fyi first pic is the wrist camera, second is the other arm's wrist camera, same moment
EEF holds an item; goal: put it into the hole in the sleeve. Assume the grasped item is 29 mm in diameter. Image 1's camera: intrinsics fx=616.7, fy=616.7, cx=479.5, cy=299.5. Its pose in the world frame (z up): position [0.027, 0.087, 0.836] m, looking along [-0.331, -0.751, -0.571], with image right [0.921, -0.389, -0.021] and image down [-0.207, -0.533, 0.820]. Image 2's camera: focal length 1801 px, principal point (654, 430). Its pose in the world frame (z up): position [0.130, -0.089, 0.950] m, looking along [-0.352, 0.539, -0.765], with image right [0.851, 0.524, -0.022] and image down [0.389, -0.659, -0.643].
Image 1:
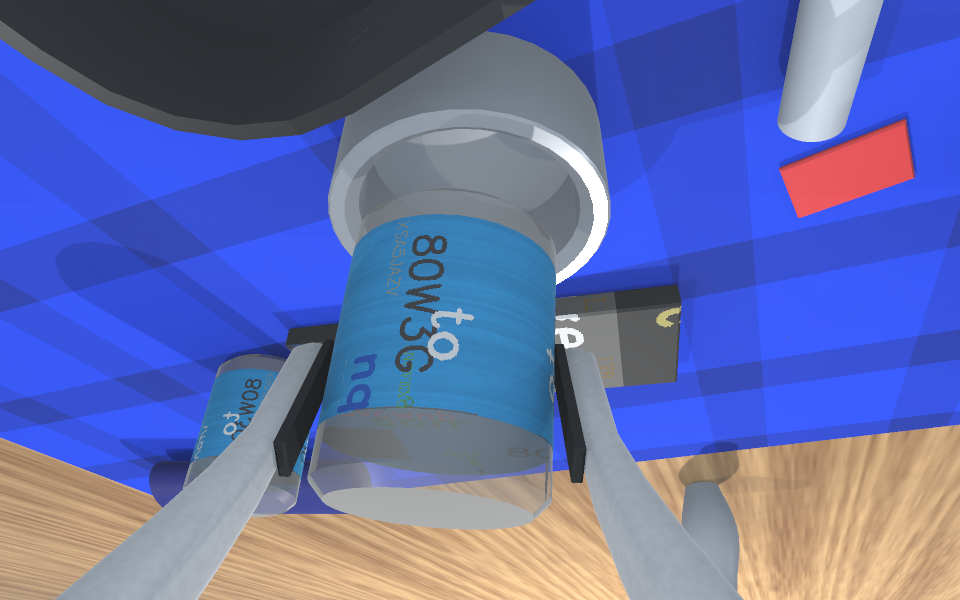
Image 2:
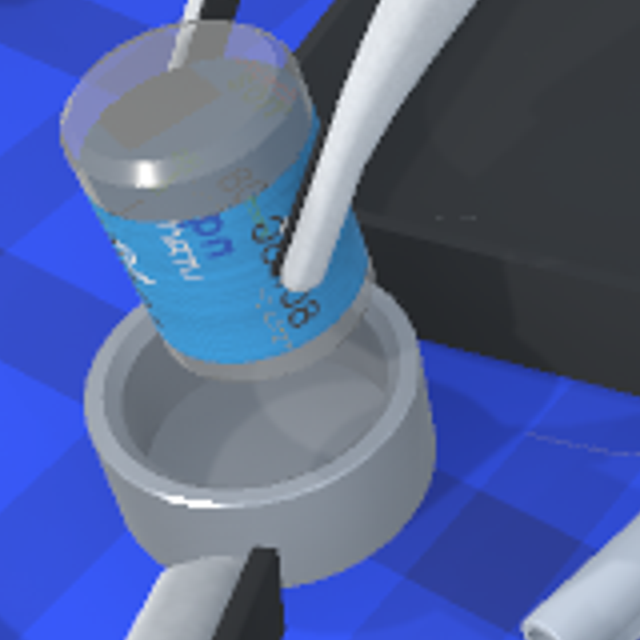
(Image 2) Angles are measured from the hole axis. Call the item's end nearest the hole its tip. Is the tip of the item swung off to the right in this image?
Yes.
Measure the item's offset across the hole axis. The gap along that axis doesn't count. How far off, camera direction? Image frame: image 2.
2.9 mm too far from the camera.
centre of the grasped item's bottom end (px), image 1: (457, 242)
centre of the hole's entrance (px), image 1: (469, 225)
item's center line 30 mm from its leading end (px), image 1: (436, 441)
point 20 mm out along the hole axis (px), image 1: (464, 329)
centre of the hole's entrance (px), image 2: (252, 373)
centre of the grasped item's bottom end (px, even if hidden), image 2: (272, 309)
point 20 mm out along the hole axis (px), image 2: (222, 268)
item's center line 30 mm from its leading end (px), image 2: (197, 141)
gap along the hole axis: 8.1 mm
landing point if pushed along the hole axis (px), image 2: (283, 350)
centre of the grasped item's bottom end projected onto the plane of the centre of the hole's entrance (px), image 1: (459, 202)
